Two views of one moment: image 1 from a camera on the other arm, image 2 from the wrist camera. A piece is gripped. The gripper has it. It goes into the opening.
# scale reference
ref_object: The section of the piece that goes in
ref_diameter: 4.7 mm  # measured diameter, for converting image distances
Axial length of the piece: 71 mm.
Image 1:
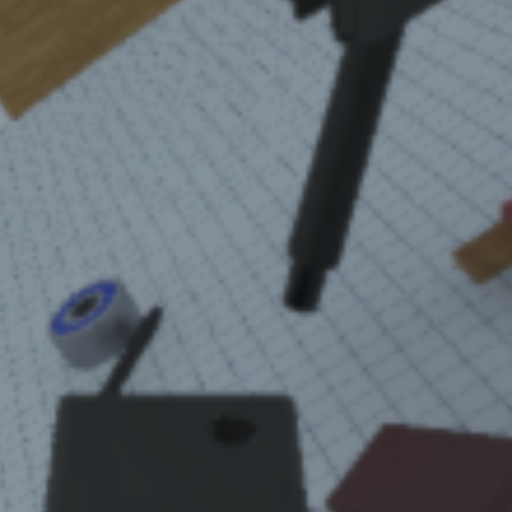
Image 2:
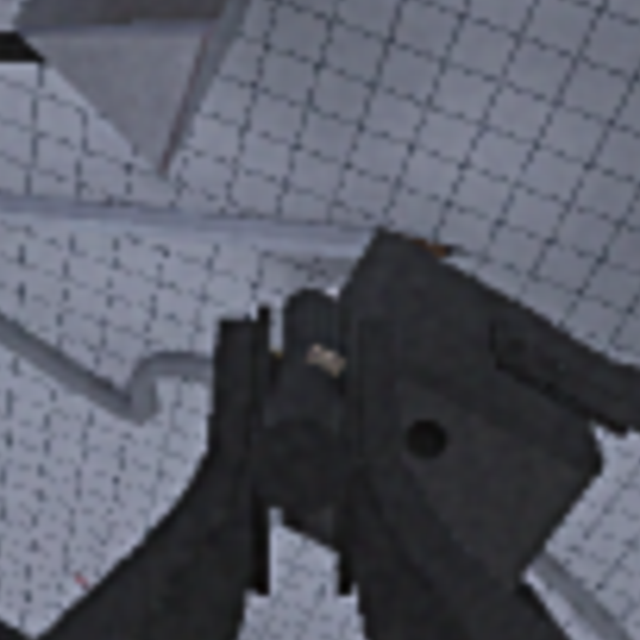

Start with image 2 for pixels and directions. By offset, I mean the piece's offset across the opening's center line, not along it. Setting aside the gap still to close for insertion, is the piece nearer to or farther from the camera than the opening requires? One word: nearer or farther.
nearer
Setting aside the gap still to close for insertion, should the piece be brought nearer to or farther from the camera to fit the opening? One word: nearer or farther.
farther
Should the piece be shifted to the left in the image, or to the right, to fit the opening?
It should be shifted to the right.
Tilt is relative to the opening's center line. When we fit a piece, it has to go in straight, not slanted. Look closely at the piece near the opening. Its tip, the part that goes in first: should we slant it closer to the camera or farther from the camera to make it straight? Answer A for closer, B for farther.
A
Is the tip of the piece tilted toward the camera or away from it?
away
